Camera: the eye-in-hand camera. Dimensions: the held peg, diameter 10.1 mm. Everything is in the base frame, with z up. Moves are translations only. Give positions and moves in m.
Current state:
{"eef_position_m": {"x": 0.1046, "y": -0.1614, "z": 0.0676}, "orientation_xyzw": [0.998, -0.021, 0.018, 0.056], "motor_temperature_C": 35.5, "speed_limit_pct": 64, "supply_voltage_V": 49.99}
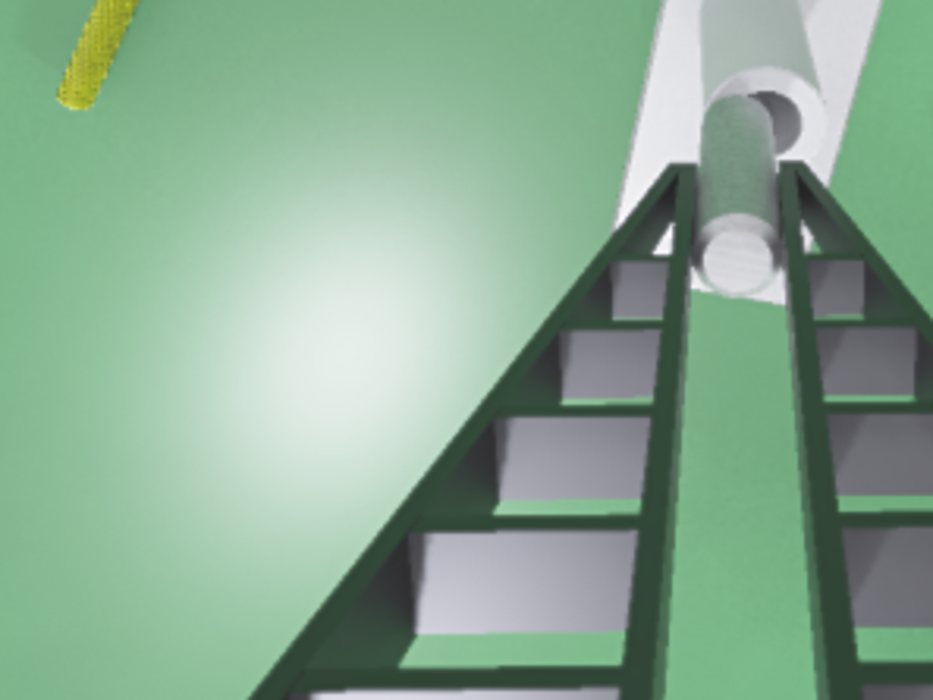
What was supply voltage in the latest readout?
49.99 V

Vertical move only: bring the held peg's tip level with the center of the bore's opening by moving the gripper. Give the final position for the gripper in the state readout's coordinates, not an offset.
{"x": 0.1046, "y": -0.1614, "z": 0.0670}
